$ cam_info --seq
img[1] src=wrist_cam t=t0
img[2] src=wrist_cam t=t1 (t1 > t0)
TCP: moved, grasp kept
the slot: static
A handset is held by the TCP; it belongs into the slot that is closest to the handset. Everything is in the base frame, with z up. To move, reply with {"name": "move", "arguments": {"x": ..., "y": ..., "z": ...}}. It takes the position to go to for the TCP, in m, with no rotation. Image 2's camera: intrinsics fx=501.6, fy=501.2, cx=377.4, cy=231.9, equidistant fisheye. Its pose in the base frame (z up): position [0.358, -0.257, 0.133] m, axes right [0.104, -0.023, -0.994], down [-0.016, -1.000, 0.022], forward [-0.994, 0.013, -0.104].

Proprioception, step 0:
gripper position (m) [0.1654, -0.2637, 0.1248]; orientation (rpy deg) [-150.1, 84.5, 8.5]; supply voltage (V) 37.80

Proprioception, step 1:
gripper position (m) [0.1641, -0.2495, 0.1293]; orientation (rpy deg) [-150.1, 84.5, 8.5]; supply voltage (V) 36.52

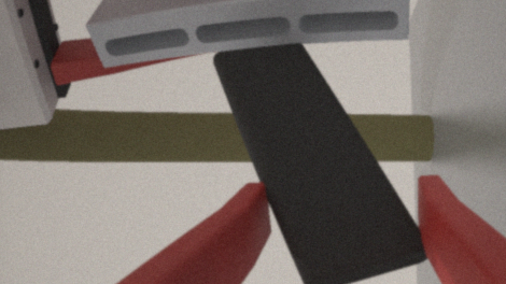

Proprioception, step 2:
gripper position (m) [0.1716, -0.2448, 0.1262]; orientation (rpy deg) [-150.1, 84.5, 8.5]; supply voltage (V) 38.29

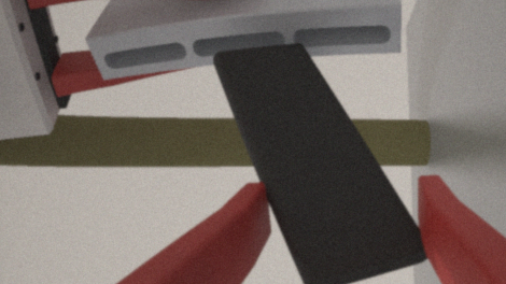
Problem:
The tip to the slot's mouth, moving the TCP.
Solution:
{"name": "move", "arguments": {"x": 0.1656, "y": -0.2363, "z": 0.1385}}
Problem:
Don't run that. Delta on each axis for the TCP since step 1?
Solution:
[0.0075, 0.0047, -0.0031]
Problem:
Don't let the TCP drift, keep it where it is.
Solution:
{"name": "move", "arguments": {"x": 0.1716, "y": -0.2448, "z": 0.1262}}
